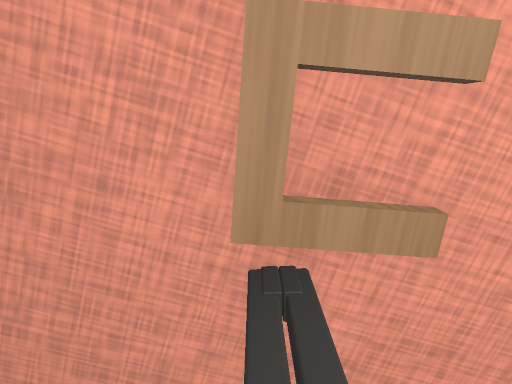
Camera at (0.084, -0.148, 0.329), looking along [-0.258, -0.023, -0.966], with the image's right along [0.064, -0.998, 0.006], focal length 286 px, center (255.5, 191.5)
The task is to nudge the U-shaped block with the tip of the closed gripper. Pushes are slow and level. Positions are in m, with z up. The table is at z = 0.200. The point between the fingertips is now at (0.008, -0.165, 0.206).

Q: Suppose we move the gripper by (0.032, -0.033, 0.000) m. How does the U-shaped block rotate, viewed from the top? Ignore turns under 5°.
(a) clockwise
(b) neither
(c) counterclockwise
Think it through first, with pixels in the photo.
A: The push goes from (278, 278) to (355, 222).
In the photo, it goes mostly right.
The center of mass is at (329, 139).
The push's line passes below the center of mass.
Pushing right, below the center of mass, turns it counterclockwise.
Answer: c

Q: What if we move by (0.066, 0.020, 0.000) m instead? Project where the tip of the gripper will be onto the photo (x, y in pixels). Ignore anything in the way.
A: (244, 140)
